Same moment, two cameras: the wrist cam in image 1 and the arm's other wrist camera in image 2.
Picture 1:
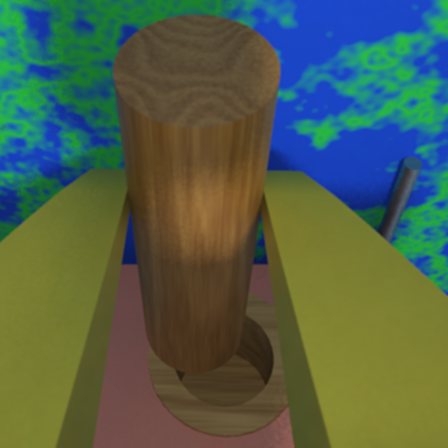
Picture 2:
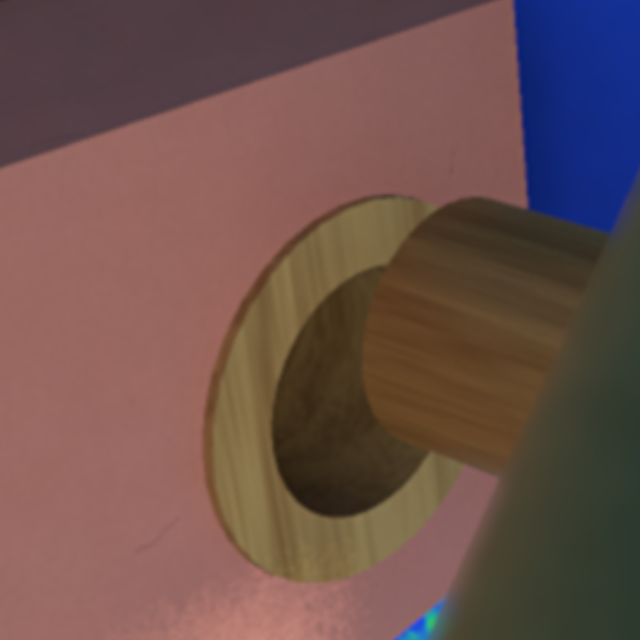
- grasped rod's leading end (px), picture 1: (194, 324)
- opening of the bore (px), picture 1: (223, 355)
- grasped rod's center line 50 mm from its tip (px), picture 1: (195, 207)
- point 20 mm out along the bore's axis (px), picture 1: (223, 318)
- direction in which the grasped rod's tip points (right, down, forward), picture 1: [0.04, 0.66, 0.75]
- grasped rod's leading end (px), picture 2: (454, 321)
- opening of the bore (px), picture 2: (372, 391)
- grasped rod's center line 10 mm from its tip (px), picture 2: (541, 350)
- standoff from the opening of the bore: 6.7 mm
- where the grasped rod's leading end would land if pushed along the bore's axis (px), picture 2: (399, 305)
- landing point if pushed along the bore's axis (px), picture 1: (194, 336)
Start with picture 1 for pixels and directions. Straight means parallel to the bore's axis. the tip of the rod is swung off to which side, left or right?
left
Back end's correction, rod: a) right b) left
b
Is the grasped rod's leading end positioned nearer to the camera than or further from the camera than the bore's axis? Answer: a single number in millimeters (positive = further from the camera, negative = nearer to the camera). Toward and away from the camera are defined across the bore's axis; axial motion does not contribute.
4.9
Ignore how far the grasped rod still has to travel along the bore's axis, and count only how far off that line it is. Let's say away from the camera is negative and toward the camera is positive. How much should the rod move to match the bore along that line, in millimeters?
+4.9 mm
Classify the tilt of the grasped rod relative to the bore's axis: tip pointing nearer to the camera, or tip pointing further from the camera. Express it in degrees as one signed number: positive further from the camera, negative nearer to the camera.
1
